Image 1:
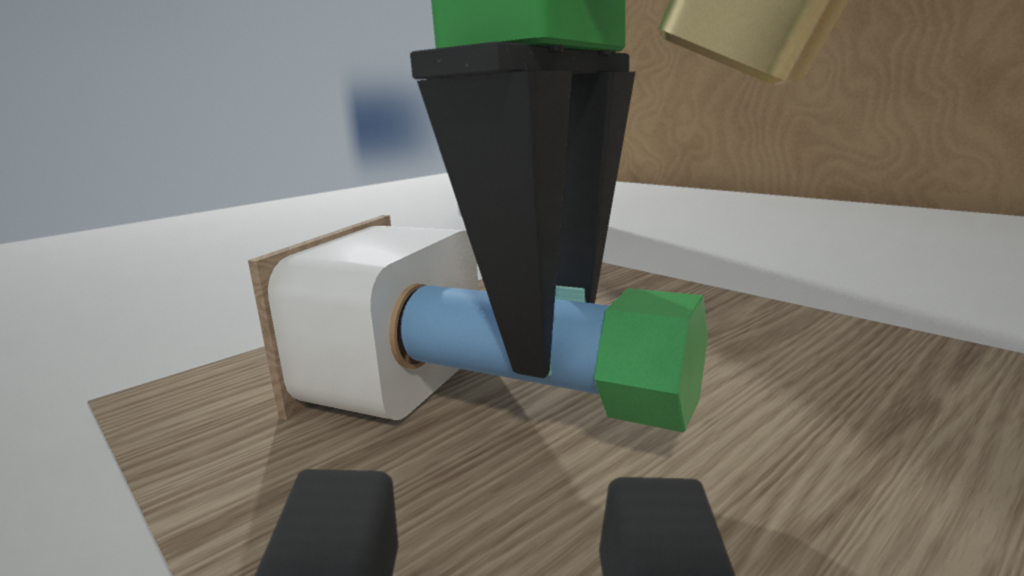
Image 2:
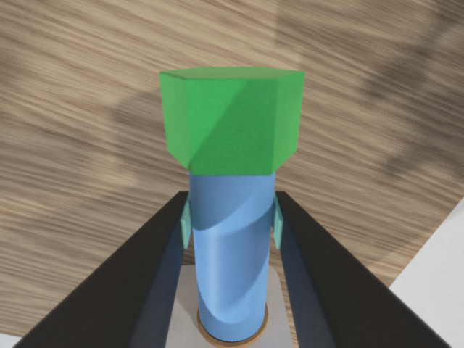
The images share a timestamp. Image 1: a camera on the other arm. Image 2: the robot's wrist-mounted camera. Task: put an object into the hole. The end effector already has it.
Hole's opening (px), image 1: [419, 326]
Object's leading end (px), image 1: [421, 322]
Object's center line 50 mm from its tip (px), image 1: [546, 341]
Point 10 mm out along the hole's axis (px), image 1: [443, 329]
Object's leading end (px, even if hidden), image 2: [231, 312]
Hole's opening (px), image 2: [232, 310]
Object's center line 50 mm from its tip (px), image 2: [231, 214]
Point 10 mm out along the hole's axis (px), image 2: [230, 294]
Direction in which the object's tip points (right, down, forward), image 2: [0.00, 0.90, 0.43]
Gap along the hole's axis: 1 mm
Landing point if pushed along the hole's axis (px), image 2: [232, 314]
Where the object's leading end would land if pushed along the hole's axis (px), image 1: [418, 322]

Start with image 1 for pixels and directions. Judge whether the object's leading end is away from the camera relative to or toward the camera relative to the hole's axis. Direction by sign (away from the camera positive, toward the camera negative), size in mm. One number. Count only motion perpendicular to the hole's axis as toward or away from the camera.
-1

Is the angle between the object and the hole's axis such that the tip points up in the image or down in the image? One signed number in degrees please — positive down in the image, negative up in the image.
-1.0

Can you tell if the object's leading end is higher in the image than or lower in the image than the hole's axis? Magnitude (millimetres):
Higher, 1 mm

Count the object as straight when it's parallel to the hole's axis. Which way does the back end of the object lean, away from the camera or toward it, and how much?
Toward the camera, 4.2 degrees.

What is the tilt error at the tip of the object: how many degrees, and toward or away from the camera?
4.2° away from the camera
